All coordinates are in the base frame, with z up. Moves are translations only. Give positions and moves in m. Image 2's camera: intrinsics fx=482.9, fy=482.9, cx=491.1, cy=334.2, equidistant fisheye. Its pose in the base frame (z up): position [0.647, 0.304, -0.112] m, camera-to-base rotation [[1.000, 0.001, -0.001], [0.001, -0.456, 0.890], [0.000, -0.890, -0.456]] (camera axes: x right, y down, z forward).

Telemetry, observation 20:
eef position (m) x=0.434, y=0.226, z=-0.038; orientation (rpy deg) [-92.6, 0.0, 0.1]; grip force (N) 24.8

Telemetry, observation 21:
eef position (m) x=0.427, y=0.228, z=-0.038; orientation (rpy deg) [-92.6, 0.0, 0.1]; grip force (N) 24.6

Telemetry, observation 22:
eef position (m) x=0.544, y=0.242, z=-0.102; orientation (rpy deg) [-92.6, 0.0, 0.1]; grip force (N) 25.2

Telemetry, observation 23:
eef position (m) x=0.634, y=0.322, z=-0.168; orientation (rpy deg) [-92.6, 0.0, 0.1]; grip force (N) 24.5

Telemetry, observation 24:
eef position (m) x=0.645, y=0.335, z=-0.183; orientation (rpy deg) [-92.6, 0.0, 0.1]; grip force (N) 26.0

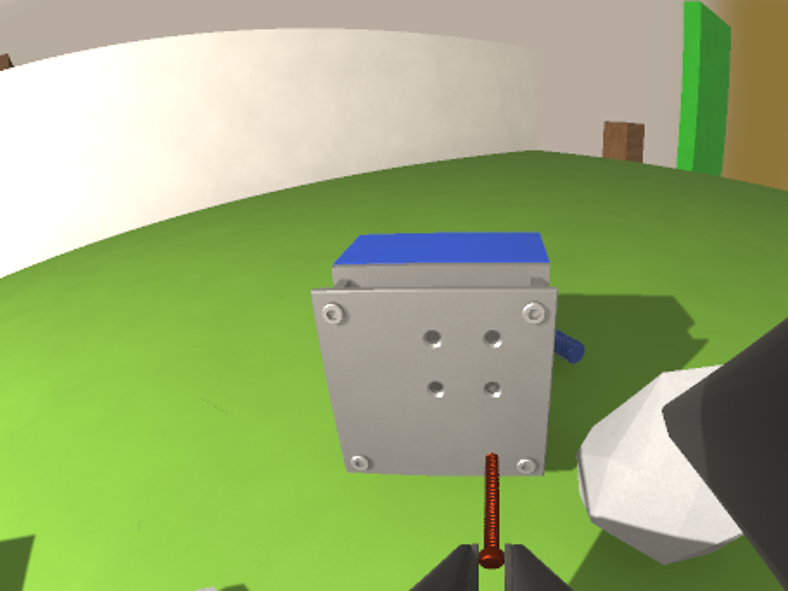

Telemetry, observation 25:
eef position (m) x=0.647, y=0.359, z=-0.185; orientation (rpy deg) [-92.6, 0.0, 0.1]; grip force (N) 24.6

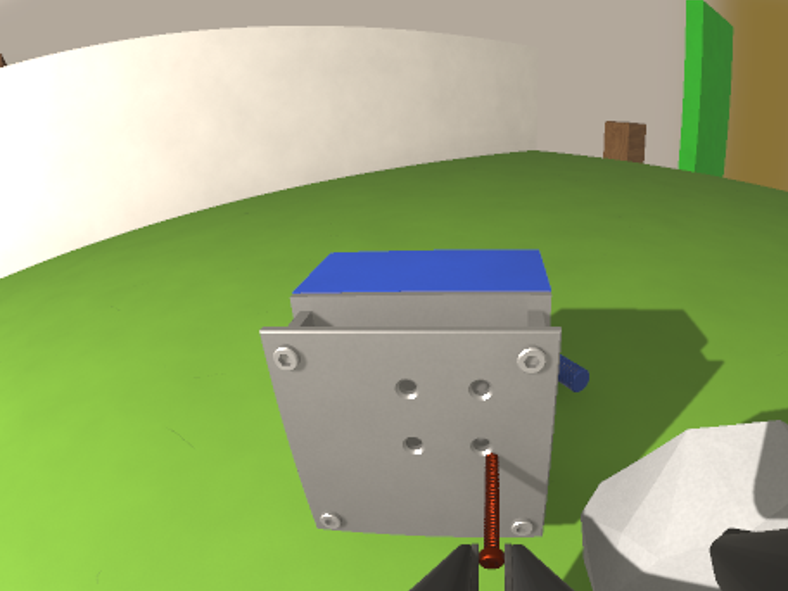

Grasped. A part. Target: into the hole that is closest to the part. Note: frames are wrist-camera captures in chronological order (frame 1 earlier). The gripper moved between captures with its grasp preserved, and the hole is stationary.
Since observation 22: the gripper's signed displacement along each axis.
x=0.103, y=0.117, z=-0.083
